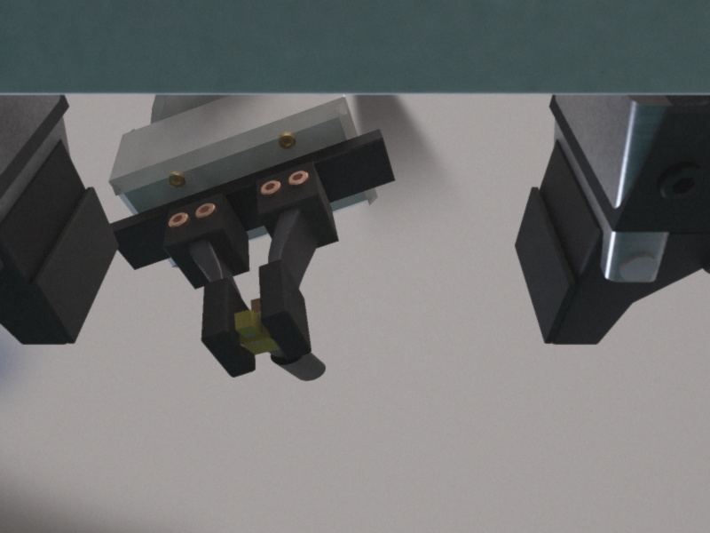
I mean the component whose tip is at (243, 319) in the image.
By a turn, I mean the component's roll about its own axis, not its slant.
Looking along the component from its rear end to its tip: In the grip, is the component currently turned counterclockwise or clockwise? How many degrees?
5° counterclockwise
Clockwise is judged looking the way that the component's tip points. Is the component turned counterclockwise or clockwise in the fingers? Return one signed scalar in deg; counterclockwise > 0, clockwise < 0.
5
